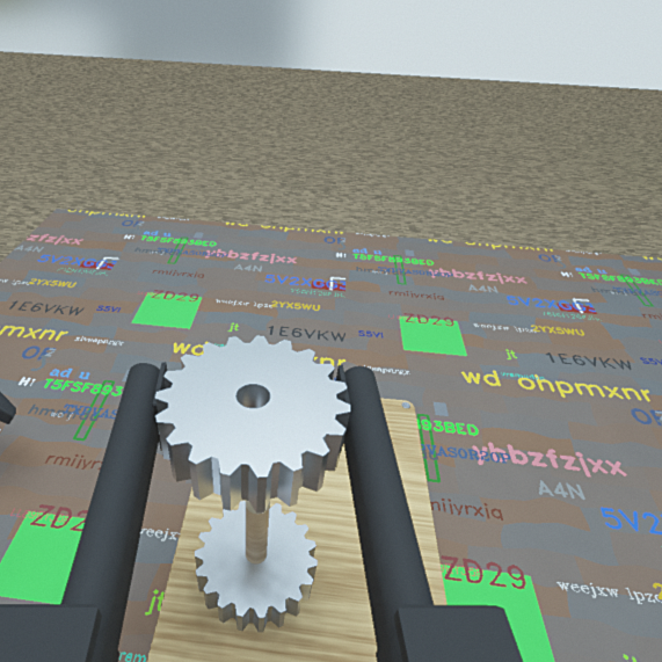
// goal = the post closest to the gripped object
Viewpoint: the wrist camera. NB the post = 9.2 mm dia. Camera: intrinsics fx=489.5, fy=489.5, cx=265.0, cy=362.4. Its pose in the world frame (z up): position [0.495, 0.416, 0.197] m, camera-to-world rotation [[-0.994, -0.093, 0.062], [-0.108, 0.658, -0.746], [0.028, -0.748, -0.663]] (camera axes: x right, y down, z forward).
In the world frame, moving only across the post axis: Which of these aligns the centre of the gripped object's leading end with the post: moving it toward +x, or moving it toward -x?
-x
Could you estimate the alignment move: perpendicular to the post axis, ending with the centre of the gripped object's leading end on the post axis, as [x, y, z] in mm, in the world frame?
[-1.3, -9.6, 0.0]
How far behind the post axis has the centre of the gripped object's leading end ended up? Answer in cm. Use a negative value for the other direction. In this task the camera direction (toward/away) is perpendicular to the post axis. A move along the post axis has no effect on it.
-0.9
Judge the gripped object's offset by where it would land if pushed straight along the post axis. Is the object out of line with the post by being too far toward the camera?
Yes
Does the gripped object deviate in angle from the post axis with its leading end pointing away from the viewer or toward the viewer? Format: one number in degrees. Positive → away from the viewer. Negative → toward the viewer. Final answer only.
0
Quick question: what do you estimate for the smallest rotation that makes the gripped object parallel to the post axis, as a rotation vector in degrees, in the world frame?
[0, 0, 0]
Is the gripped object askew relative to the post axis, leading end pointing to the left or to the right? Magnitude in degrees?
0°
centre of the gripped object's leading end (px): [252, 432]
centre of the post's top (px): [257, 502]
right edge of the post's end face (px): [270, 503]
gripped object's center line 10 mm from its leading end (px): [253, 409]
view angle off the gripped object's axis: 40°
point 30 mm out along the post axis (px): [259, 452]
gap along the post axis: 5.1 cm
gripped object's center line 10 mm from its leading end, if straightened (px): [253, 409]
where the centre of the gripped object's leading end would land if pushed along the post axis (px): [251, 525]
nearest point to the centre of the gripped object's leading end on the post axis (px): [260, 409]
